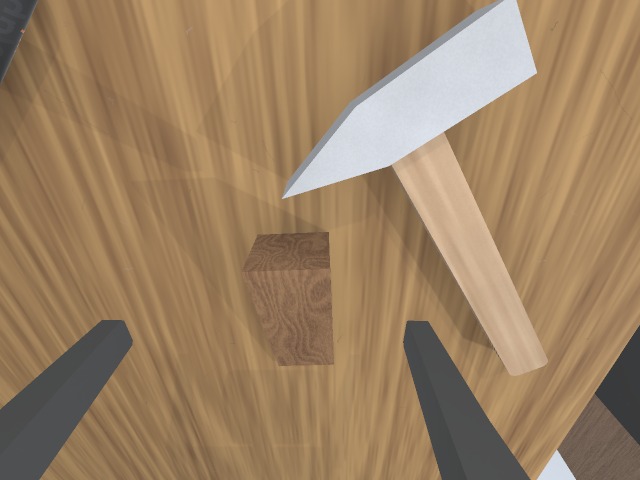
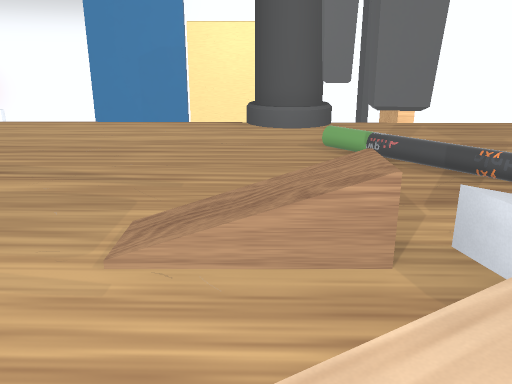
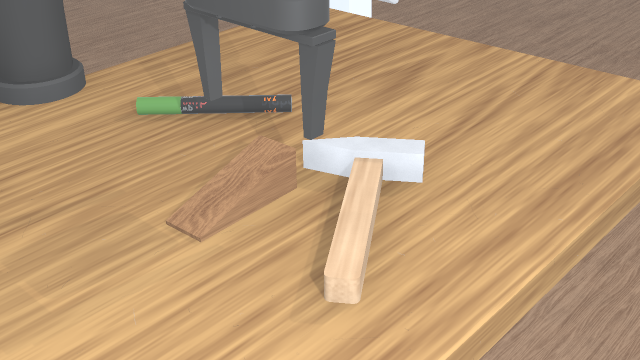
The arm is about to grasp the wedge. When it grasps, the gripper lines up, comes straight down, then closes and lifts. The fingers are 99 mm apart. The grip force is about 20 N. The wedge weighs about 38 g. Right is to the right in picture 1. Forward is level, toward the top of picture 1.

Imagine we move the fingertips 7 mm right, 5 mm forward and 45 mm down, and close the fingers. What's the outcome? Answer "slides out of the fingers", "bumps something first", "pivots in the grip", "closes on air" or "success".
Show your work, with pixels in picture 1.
Open fingertips: (193, 254) and (397, 254)
Their height above the table: 10 mm
Way in: clear.
The fingers overlap it by 23 mm from their tips.
Width at the pads: 36 mm
Once gripped, the pads press on it head-on.
Weight: about 38 g
Center of mass: (297, 300), 30 mm horizontally from the middle of where it's gripped
The pads can hold that.
Answer: success

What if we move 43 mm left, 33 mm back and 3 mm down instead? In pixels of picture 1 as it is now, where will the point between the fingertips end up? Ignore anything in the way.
(171, 381)

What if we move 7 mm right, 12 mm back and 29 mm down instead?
(293, 303)

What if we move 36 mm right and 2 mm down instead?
(364, 328)

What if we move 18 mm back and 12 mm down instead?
(275, 340)

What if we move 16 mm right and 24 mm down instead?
(311, 289)

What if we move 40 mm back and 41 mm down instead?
(285, 329)

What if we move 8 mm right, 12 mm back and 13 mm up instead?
(287, 387)
